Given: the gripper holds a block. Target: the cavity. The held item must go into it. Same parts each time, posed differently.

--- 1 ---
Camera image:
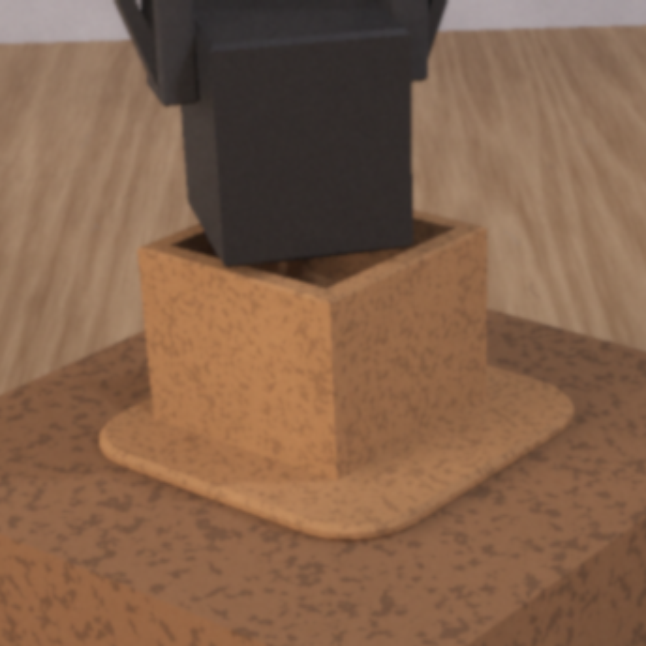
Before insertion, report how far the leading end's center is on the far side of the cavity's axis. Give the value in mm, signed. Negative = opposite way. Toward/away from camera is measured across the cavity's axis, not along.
-1.5
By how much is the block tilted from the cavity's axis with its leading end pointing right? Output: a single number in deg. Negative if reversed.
-0.4
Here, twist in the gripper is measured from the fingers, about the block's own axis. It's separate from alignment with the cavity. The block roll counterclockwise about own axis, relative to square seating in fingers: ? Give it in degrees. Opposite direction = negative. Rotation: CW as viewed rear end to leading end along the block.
-1.5
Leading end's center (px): [297, 227]
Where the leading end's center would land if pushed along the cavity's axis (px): [298, 240]
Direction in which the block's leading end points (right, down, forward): [0.01, 0.84, 0.55]
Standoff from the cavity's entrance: 2.0 mm

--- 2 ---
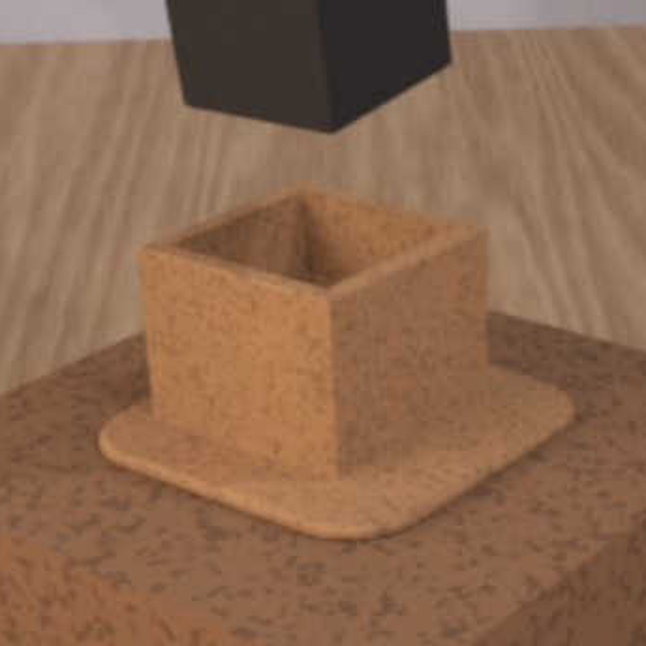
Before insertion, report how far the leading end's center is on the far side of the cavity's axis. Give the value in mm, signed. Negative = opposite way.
1.3
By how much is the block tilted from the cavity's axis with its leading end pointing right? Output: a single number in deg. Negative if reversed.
5.4
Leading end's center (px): [319, 88]
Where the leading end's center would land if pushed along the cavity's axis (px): [325, 233]
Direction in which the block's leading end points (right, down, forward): [0.10, 0.79, 0.61]
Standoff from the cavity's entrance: 21.3 mm

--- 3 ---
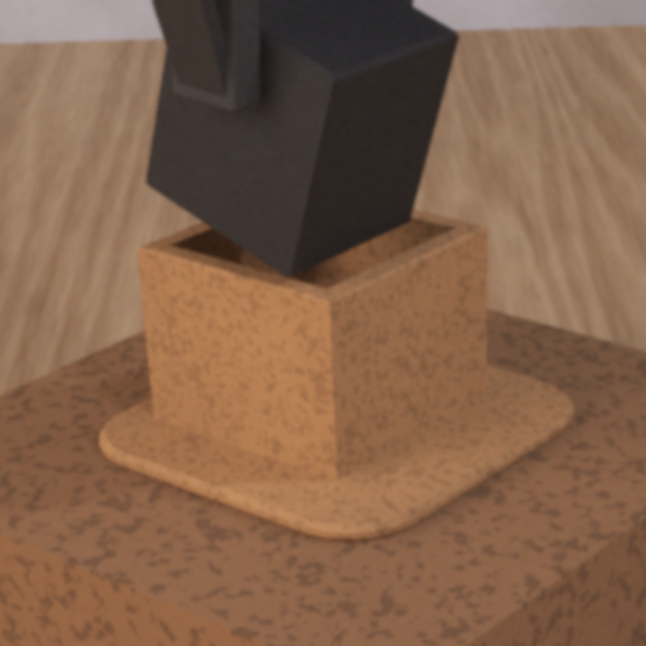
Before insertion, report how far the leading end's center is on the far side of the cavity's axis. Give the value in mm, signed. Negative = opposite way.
-4.4
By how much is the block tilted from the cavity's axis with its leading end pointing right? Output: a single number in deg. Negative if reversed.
-13.6
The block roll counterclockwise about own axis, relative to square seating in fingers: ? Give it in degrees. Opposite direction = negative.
0.0
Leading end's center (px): [279, 207]
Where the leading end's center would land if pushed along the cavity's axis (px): [281, 248]
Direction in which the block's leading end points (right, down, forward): [-0.23, 0.70, 0.67]
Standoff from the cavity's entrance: 6.1 mm

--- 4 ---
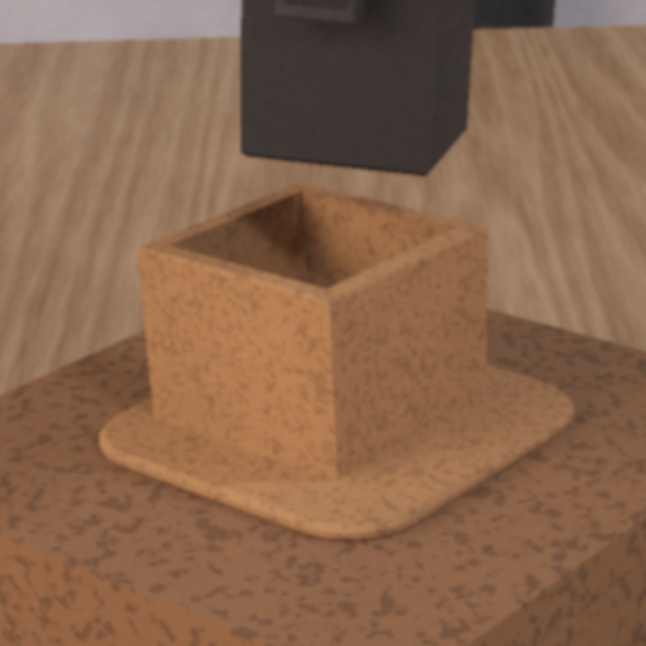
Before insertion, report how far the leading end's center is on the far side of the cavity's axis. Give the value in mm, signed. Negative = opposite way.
4.2
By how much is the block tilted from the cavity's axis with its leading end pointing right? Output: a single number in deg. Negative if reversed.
-4.1
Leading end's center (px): [357, 145]
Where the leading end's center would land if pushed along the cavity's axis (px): [359, 225]
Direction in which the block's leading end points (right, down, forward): [-0.05, 0.87, 0.49]
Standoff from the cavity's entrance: 12.0 mm

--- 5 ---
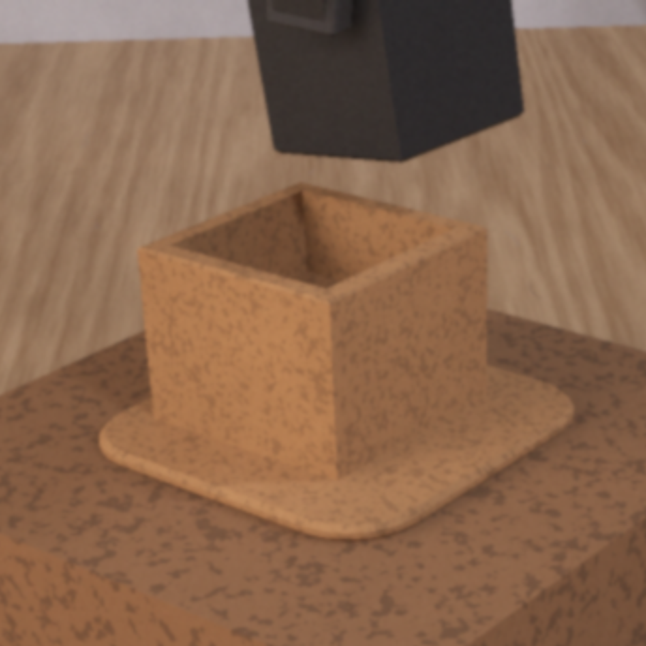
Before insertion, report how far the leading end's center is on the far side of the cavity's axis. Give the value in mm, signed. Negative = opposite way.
16.6
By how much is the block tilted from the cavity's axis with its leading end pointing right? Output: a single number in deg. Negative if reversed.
7.1
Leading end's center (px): [399, 135]
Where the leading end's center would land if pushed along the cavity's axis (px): [400, 197]
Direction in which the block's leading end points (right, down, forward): [0.14, 0.87, 0.47]
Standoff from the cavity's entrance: 9.6 mm

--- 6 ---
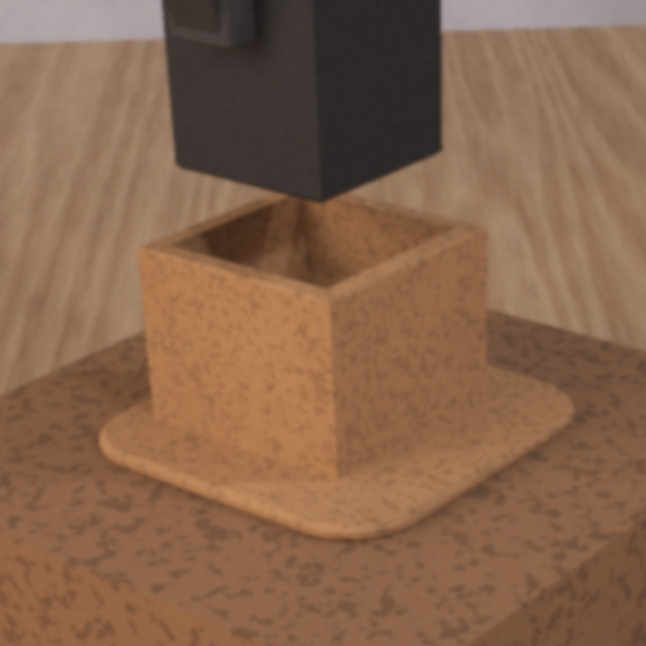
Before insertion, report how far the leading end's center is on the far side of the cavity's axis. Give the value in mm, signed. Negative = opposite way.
0.0
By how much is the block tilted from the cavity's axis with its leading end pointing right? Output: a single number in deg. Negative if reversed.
0.0
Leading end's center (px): [310, 162]
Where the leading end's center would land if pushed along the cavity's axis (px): [313, 236]
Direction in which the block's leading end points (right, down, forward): [0.02, 0.84, 0.54]
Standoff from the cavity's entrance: 11.1 mm
